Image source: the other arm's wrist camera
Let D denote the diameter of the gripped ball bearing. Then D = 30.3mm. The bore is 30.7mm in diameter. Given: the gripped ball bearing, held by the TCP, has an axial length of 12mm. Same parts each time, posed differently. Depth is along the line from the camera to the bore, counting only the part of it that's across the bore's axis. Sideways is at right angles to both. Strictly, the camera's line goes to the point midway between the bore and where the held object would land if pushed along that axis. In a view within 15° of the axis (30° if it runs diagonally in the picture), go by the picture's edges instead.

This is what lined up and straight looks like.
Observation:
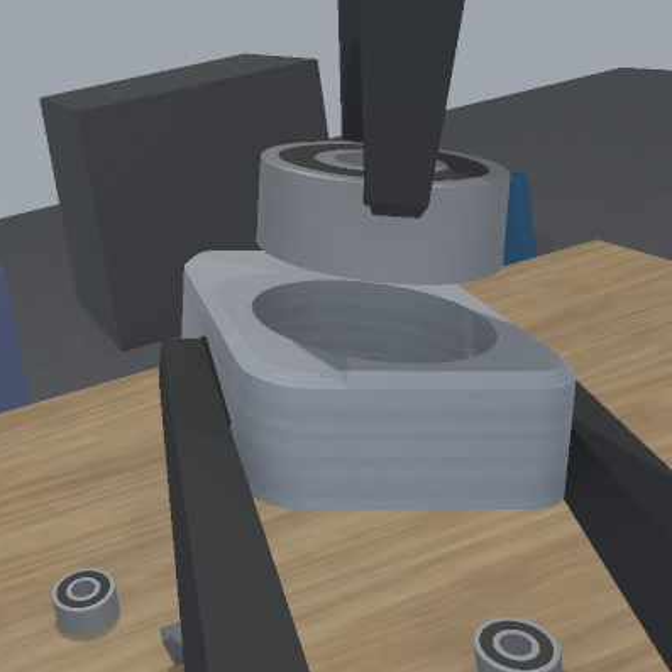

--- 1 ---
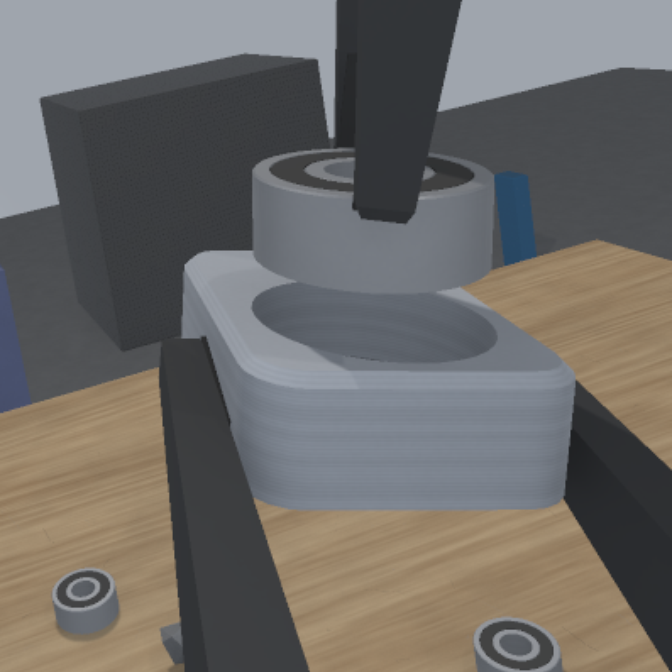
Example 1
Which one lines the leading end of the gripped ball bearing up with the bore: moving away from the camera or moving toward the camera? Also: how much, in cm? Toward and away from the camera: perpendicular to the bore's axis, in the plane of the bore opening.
Toward, 0.31 cm
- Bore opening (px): (369, 316)
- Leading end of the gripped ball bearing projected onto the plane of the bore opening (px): (364, 308)
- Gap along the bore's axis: 0.75 cm

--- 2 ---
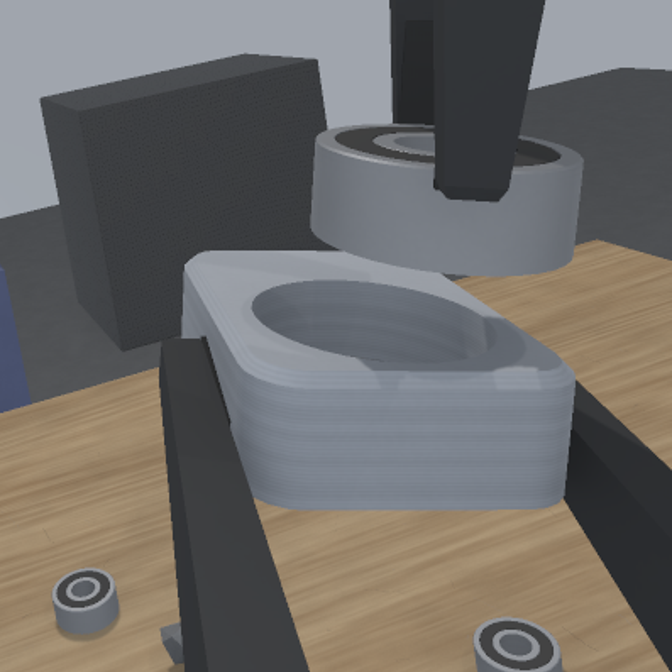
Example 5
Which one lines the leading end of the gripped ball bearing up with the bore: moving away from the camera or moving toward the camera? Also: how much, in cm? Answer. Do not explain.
Away, 0.24 cm
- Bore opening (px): (369, 316)
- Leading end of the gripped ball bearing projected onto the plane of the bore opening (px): (428, 330)
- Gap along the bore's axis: 1.24 cm

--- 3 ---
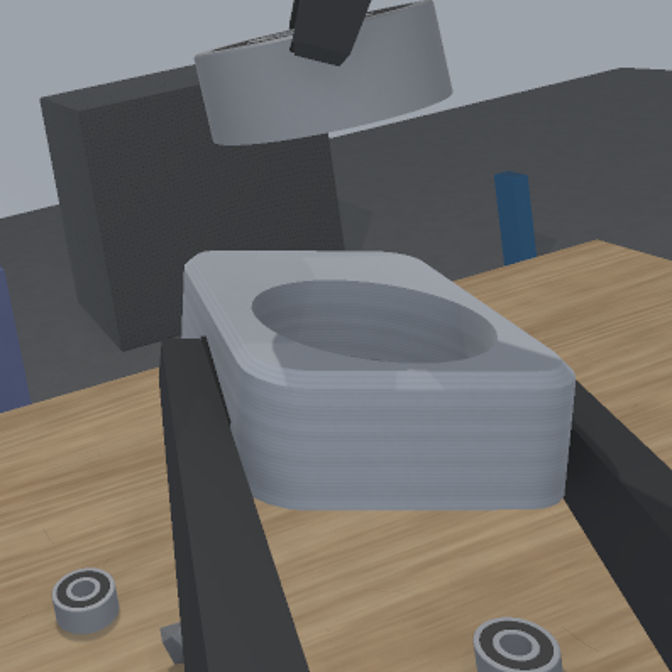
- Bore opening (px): (369, 316)
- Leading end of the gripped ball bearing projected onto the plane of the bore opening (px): (317, 312)
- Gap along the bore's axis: 2.64 cm

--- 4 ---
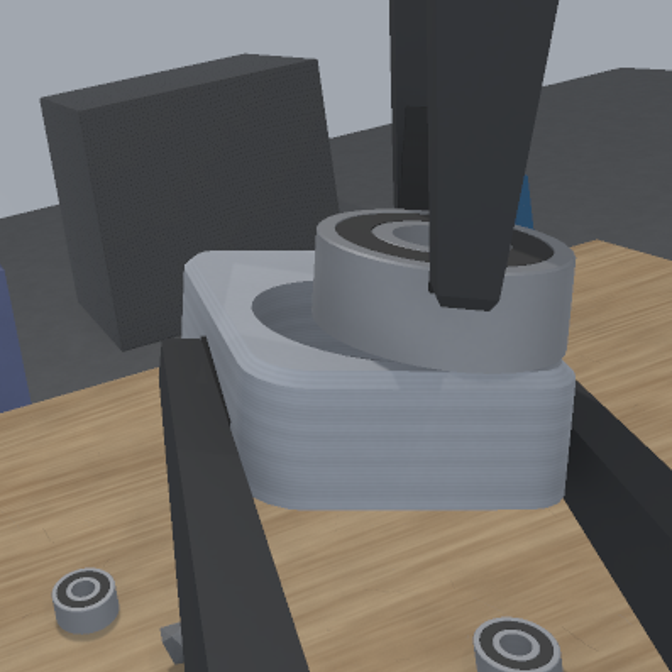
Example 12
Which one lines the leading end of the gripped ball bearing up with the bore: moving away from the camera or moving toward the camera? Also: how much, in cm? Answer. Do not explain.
Away, 0.03 cm
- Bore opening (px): (369, 316)
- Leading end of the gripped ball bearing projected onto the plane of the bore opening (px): (433, 326)
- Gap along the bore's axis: 0.01 cm

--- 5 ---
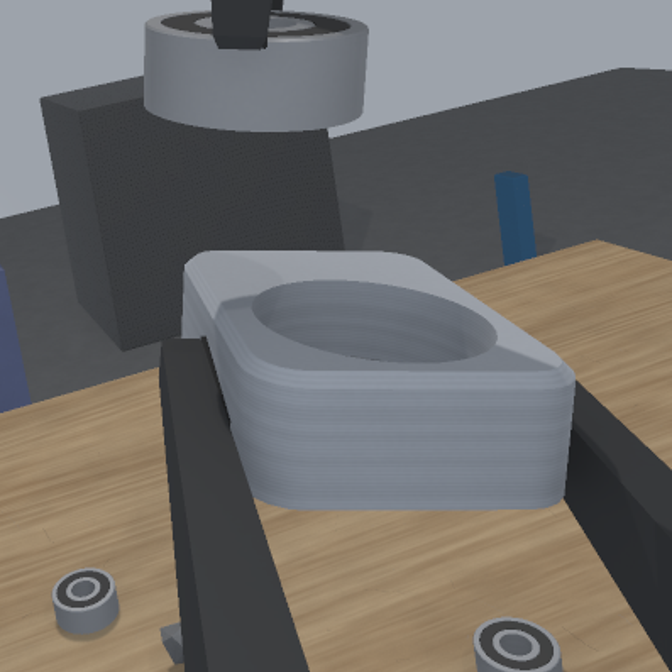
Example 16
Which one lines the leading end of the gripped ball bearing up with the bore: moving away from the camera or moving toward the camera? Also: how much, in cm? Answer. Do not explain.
Toward, 0.80 cm
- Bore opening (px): (369, 316)
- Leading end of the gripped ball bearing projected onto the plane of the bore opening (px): (242, 284)
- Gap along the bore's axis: 2.64 cm

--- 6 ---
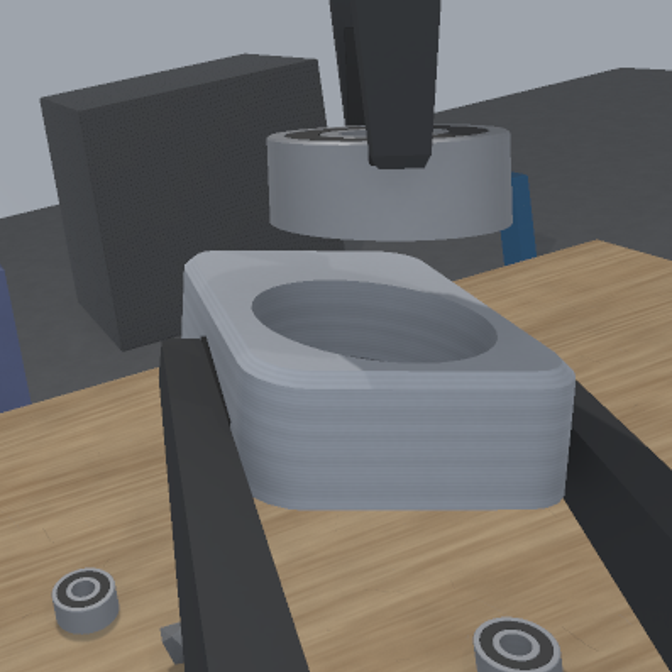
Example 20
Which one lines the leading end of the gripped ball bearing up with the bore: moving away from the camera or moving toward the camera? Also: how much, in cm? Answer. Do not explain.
Toward, 0.34 cm
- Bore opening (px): (369, 316)
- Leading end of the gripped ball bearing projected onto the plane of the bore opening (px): (380, 309)
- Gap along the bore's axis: 1.25 cm

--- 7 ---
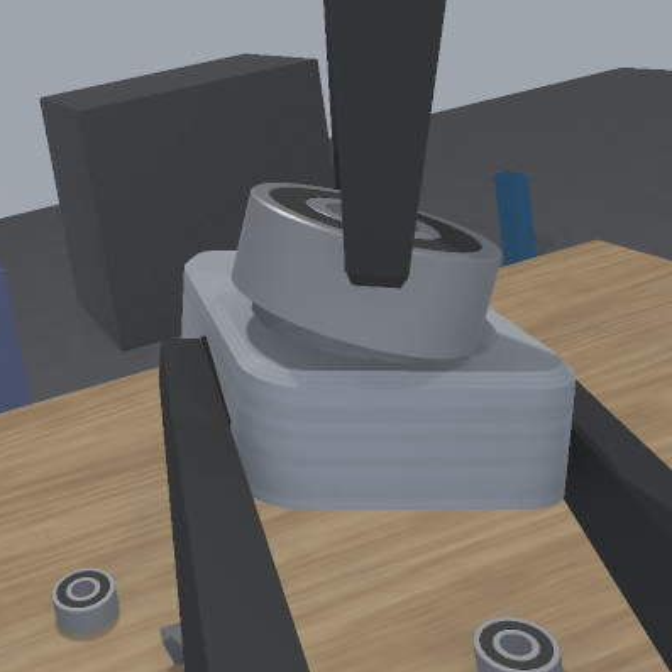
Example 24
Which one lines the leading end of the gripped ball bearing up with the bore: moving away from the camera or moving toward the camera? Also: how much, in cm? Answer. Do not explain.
Away, 0.61 cm
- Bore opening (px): (369, 316)
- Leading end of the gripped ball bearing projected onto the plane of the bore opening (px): (348, 329)
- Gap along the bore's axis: 0.32 cm
